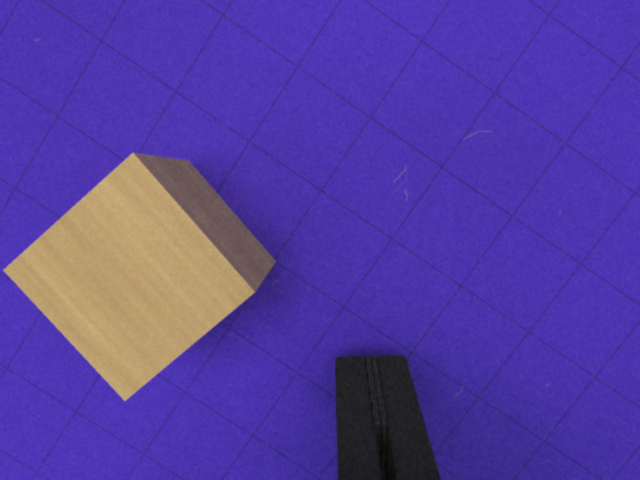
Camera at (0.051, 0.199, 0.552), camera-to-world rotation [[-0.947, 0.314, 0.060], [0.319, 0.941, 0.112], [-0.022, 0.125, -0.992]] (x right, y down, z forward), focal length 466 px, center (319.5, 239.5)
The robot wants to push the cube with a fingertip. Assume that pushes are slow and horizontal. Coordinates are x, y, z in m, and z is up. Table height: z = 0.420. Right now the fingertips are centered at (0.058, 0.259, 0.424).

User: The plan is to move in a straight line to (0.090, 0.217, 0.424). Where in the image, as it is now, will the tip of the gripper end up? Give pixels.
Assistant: (216, 286)

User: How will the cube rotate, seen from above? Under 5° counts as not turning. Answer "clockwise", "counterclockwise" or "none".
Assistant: none

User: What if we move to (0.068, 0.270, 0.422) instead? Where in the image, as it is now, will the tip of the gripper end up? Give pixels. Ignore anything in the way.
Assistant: (351, 425)

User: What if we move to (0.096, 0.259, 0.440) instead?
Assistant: (237, 455)
